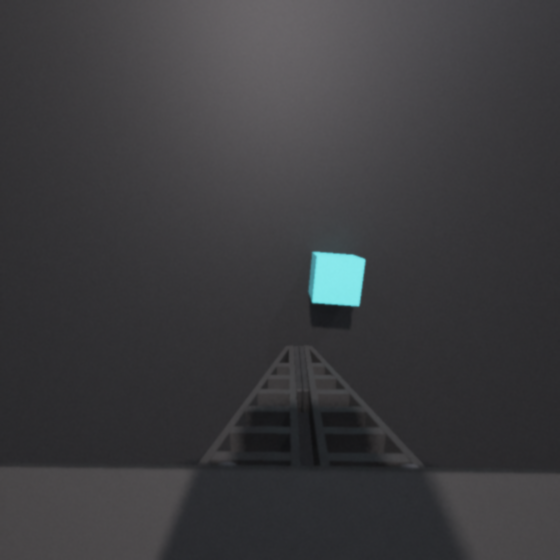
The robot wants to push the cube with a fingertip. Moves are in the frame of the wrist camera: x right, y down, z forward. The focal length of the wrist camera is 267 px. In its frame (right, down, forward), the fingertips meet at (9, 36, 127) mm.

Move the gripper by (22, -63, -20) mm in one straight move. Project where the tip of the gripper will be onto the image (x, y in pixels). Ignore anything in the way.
(358, 211)

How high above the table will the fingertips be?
21 mm

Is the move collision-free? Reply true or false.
false
